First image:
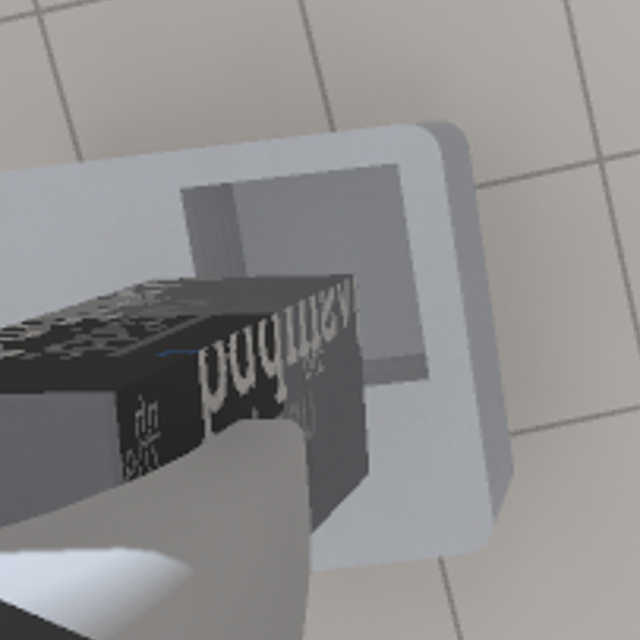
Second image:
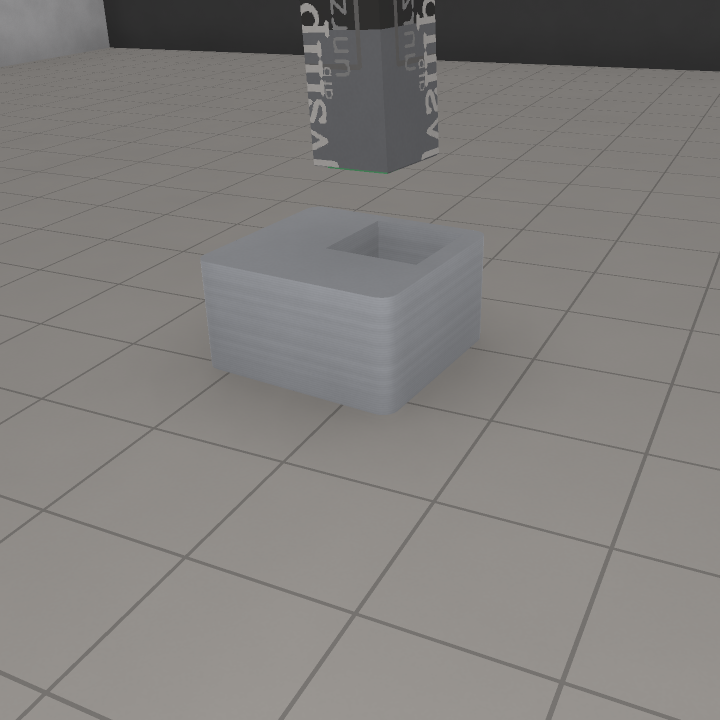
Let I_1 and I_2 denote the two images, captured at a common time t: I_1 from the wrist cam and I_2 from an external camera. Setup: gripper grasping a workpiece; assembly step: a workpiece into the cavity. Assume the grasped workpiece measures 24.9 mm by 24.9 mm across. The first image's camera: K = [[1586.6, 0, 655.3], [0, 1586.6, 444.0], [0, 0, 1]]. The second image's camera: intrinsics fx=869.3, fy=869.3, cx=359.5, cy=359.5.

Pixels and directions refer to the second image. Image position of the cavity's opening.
[395, 241]

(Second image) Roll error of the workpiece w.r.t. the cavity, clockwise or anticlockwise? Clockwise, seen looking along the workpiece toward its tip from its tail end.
clockwise

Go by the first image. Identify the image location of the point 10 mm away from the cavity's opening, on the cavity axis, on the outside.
[290, 293]

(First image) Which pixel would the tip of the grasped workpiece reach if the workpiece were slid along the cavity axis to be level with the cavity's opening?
[308, 345]

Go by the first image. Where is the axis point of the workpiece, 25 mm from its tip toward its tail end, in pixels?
[199, 416]

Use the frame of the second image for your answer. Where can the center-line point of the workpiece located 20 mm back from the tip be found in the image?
[372, 86]

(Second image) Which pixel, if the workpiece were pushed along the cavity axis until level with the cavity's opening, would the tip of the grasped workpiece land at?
[378, 248]

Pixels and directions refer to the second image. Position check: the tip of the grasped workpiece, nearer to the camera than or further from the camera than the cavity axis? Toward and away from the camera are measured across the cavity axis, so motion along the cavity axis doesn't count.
nearer

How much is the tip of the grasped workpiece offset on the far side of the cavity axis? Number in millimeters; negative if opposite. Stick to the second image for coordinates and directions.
-6.7

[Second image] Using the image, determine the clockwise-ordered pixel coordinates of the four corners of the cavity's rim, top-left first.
[325, 248], [378, 220], [463, 234], [416, 264]

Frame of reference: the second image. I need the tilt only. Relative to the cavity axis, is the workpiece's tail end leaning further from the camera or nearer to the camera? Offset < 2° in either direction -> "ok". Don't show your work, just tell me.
ok

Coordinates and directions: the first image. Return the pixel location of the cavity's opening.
[306, 285]

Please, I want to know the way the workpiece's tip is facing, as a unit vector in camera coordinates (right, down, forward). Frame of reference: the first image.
[0.05, -0.22, 0.98]

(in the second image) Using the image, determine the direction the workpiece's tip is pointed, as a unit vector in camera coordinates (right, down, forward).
[0.07, 0.91, 0.42]

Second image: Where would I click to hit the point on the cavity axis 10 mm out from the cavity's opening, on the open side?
[395, 208]

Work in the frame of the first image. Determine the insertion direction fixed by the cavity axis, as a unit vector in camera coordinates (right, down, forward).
[0.00, -0.21, 0.98]

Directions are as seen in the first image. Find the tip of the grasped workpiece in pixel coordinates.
[264, 376]

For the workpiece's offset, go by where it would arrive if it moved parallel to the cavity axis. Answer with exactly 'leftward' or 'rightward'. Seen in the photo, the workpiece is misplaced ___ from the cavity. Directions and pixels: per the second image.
leftward

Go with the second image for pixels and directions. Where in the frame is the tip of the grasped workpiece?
[377, 161]

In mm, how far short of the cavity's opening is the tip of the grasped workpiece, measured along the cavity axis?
25.7 mm
